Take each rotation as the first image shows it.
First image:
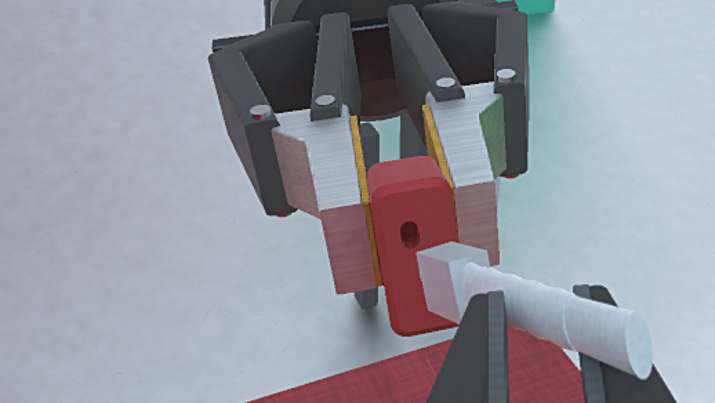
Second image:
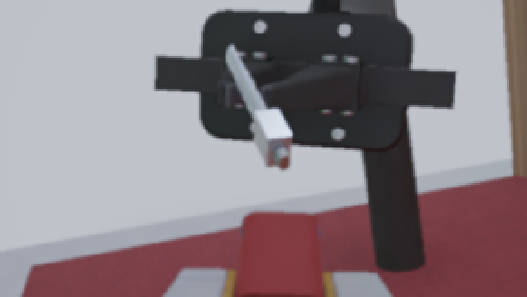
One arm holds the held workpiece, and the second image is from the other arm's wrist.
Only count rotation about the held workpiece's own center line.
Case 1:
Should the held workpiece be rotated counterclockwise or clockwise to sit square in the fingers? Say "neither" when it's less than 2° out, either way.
clockwise
